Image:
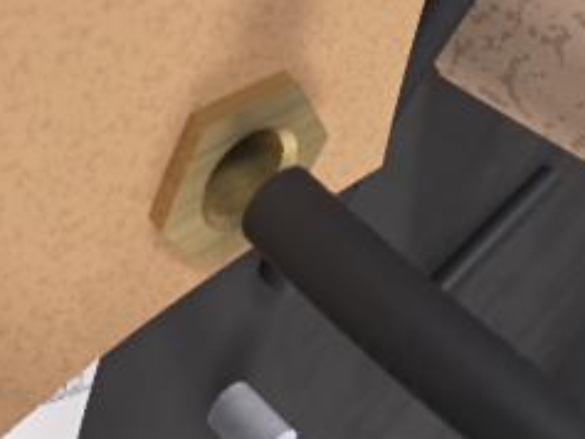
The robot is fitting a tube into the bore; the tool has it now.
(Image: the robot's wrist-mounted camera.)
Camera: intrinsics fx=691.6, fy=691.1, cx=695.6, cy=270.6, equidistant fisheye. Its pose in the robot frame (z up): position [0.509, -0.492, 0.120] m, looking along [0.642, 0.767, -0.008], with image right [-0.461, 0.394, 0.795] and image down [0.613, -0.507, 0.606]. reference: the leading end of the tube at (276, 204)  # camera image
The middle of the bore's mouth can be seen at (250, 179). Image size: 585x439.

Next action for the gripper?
It's lined up and straight, so slide it straight in.
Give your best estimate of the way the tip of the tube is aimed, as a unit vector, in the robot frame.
[0.00, 0.00, -1.00]
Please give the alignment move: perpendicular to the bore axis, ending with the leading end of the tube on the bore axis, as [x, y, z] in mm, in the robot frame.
[0.4, 0.1, 0.0]
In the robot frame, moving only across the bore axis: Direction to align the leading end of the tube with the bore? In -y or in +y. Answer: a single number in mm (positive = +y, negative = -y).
0.1
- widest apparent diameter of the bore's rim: 105 px
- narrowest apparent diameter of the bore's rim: 56 px
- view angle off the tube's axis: 59°
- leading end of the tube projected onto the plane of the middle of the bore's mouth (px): (249, 177)
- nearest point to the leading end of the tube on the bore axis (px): (277, 206)
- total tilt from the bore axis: 0°
